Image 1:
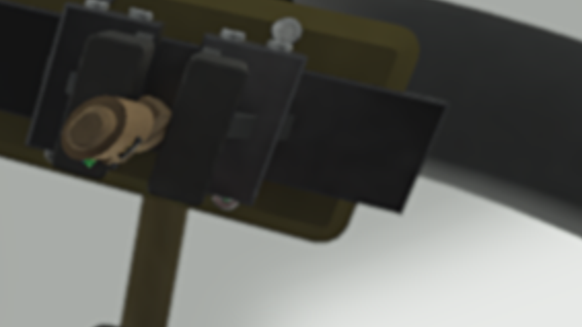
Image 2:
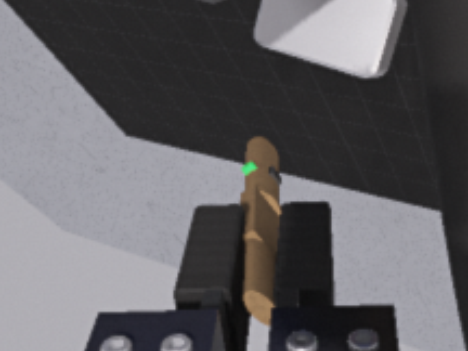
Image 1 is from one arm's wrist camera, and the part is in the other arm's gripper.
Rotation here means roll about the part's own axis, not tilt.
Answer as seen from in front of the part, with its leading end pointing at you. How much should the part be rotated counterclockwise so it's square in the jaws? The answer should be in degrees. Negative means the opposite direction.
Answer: 31
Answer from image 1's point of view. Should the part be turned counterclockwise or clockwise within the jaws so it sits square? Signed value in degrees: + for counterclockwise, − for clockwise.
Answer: 31
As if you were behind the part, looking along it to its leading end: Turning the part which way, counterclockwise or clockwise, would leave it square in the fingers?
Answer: Clockwise
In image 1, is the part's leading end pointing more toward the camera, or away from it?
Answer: Toward
